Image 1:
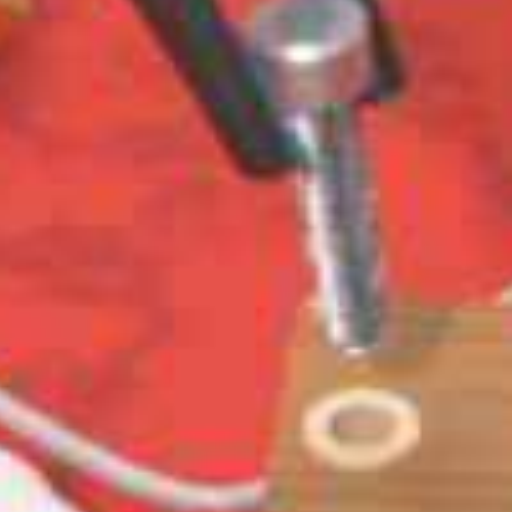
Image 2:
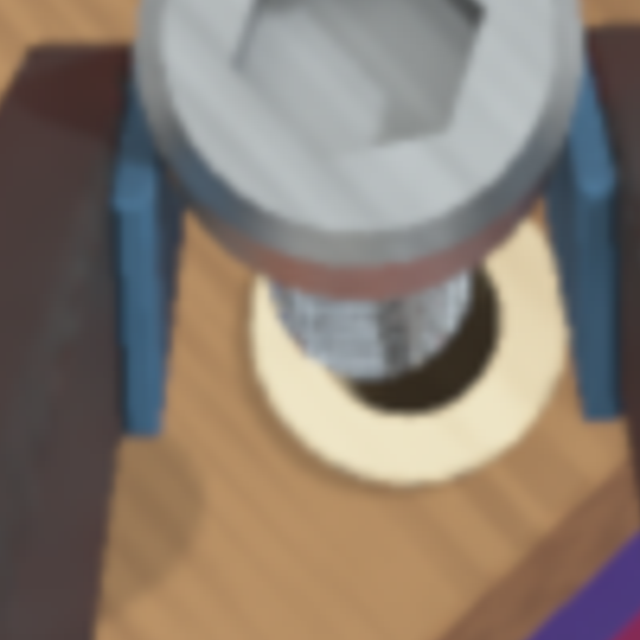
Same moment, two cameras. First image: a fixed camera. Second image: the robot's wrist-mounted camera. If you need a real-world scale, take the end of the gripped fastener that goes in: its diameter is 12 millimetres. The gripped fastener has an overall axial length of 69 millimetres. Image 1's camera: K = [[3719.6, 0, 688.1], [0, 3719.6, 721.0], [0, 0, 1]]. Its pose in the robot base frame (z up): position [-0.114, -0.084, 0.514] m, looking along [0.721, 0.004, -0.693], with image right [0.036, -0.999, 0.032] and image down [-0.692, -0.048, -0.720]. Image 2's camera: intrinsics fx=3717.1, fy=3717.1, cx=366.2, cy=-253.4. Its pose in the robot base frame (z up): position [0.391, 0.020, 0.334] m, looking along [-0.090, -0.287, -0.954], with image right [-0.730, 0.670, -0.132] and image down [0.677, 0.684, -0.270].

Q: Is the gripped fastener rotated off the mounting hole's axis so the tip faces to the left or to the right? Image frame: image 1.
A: Right
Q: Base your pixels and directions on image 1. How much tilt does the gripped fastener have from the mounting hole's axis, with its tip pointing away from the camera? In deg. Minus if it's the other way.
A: +5
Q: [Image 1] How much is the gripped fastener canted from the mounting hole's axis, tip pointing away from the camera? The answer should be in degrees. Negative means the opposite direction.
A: +5
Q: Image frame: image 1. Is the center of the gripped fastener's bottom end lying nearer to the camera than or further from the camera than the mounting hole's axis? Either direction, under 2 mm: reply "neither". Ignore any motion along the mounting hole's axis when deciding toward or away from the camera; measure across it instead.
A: neither
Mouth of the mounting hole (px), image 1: (361, 425)
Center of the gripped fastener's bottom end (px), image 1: (357, 333)
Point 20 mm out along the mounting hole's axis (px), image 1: (358, 335)
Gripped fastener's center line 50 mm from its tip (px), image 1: (321, 108)
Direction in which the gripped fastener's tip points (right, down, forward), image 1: [0.05, 0.65, 0.76]
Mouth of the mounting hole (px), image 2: (406, 320)
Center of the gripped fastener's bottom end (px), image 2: (367, 279)
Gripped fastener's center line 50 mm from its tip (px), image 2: (361, 121)
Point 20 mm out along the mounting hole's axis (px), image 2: (365, 278)
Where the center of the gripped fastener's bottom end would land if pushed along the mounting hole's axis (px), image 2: (409, 322)
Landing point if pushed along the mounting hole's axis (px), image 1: (360, 425)
